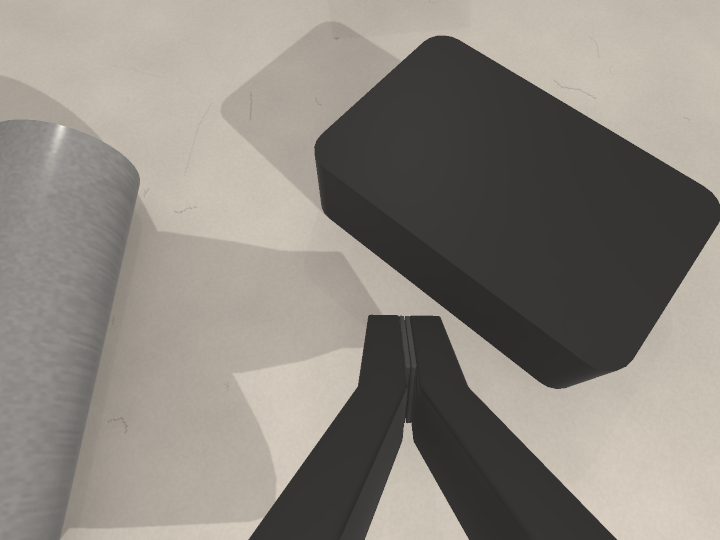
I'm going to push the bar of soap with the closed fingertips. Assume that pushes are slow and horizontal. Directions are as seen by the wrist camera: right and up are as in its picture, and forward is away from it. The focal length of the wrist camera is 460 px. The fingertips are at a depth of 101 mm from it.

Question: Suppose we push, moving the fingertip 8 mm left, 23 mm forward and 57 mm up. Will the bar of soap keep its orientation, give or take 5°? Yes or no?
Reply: No
